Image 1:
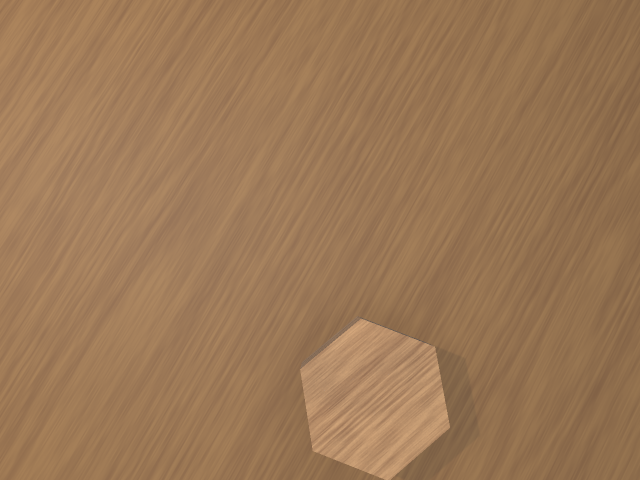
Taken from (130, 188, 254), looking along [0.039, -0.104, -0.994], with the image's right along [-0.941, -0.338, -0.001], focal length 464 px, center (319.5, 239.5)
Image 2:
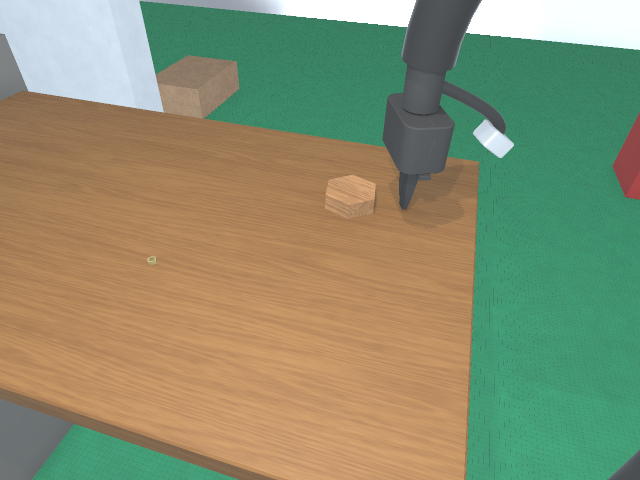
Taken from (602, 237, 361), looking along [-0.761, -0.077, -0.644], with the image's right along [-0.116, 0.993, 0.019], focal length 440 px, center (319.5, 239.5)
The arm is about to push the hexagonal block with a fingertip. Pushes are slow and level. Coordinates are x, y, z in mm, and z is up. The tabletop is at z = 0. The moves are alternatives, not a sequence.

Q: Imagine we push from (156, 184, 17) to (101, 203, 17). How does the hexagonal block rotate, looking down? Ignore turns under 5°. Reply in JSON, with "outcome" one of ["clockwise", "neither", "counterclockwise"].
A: {"outcome": "clockwise"}

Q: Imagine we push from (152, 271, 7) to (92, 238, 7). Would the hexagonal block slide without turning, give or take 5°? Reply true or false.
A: false

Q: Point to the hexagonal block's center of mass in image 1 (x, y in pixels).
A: (371, 393)

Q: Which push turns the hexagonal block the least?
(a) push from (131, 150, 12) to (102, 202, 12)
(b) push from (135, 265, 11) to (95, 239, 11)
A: (a)

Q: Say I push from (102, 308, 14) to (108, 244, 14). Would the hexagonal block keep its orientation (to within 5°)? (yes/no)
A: no

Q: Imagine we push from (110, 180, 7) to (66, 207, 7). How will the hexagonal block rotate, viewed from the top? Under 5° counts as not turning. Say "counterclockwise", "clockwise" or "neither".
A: clockwise

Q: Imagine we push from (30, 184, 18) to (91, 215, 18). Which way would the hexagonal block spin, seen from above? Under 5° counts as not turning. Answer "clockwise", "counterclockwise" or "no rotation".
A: counterclockwise

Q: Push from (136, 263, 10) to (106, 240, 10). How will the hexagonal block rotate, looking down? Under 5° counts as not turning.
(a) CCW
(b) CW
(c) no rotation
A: c
